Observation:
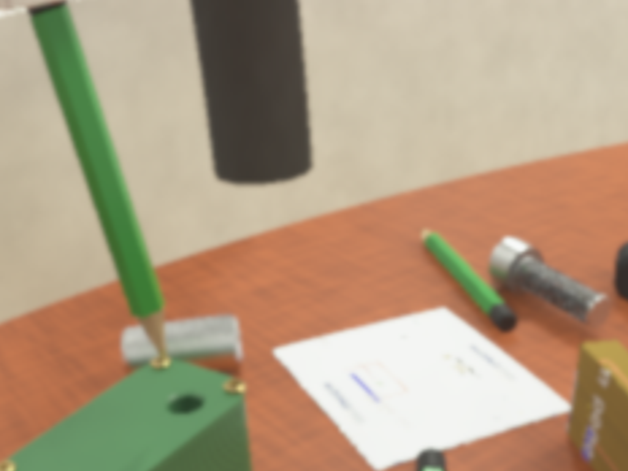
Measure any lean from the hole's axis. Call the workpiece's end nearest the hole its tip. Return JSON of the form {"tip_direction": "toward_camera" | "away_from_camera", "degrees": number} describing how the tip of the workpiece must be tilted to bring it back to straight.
{"tip_direction": "away_from_camera", "degrees": 3}

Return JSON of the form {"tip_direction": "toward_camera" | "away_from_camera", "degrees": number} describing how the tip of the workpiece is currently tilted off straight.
{"tip_direction": "toward_camera", "degrees": 3}

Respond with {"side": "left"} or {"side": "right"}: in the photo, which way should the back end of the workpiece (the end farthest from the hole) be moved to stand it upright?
{"side": "right"}

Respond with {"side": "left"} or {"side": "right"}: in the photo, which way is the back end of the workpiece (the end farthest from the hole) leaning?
{"side": "left"}

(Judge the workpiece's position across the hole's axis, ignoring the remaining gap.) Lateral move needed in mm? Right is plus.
4 mm

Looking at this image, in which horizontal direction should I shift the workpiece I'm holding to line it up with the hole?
To the right.
